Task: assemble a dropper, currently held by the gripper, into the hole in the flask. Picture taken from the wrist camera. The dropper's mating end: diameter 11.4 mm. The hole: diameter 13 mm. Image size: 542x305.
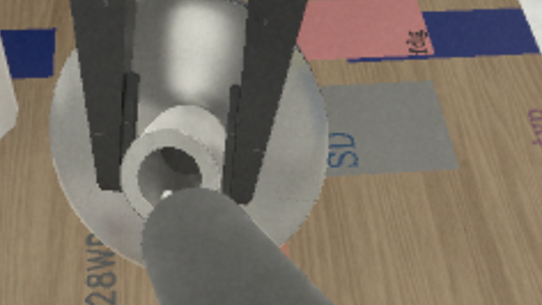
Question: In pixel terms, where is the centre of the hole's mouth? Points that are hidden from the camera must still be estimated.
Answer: (169, 179)
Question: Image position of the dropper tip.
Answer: (168, 196)
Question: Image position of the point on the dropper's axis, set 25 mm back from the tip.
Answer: (183, 221)
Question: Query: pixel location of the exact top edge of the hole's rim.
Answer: (167, 146)
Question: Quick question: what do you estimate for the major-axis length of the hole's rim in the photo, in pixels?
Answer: 66
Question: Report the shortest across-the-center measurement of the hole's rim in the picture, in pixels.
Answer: 63
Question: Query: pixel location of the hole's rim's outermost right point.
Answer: (201, 179)
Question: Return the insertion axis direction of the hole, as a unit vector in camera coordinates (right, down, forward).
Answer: [-0.02, -0.39, 0.92]
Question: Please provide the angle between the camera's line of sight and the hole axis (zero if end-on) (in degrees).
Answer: 12
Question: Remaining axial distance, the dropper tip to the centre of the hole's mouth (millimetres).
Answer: Can't tell exactly from nearly end-on: roughly 0 to 17 mm. A side view would help.
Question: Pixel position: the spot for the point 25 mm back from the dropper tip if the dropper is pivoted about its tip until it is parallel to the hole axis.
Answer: (152, 225)
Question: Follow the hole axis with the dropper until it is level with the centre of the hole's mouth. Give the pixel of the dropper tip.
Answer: (171, 190)
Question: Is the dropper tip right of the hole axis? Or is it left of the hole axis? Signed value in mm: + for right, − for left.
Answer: 0.2
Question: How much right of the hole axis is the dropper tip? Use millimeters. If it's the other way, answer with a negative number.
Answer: 0.2
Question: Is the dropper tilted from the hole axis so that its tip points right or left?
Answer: Left
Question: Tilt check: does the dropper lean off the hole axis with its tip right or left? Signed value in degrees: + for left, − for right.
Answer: 12
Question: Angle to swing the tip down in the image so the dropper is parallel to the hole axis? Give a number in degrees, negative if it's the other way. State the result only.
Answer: -1
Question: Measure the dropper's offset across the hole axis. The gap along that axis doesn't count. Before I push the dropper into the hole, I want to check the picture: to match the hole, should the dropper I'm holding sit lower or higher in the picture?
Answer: higher
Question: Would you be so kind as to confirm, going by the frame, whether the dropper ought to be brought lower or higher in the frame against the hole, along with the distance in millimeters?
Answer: Higher, 2.1 mm
